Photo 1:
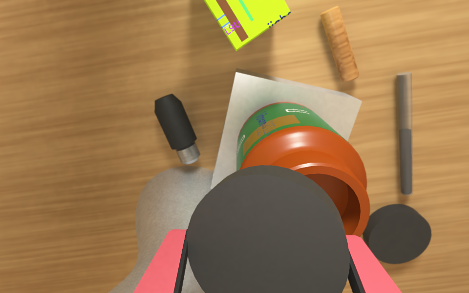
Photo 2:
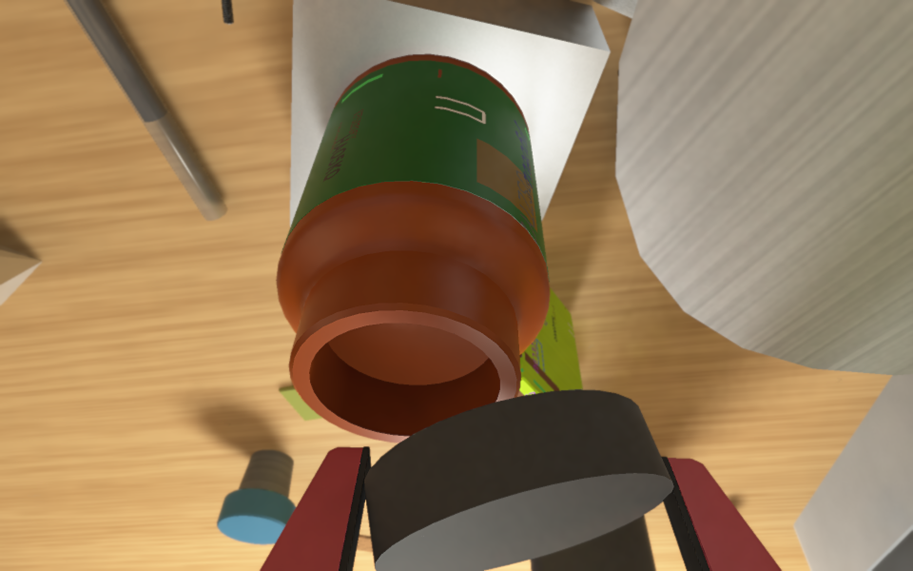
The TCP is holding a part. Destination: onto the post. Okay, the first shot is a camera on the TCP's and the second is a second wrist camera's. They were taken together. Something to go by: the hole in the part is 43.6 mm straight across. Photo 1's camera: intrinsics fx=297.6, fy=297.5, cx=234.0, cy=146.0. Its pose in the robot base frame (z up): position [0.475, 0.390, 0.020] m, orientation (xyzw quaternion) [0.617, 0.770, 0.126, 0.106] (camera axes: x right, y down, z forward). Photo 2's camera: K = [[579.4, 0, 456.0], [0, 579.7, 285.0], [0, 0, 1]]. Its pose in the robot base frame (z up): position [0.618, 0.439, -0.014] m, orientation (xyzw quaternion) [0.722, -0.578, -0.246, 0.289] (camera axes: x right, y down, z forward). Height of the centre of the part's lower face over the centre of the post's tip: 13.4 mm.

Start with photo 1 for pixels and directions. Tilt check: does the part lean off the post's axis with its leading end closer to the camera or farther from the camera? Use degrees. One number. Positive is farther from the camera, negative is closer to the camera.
+13
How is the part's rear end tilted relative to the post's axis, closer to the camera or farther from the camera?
closer
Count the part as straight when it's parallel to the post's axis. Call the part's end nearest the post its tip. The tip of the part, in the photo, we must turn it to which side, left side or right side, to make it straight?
left
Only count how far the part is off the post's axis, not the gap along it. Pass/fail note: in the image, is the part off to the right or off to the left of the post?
Off to the left
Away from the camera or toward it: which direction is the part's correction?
Away from the camera.
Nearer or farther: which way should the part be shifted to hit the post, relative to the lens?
Farther
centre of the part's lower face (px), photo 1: (268, 235)
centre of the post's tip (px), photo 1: (312, 216)
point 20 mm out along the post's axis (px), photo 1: (328, 251)
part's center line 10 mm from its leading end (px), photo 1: (263, 250)
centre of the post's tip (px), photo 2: (405, 386)
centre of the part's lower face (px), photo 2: (504, 457)
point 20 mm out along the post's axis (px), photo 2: (394, 488)
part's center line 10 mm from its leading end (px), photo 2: (521, 517)
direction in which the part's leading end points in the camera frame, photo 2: [-0.22, -0.79, 0.57]
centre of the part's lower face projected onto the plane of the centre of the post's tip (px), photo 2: (502, 391)
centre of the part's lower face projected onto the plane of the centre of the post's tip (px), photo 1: (265, 213)
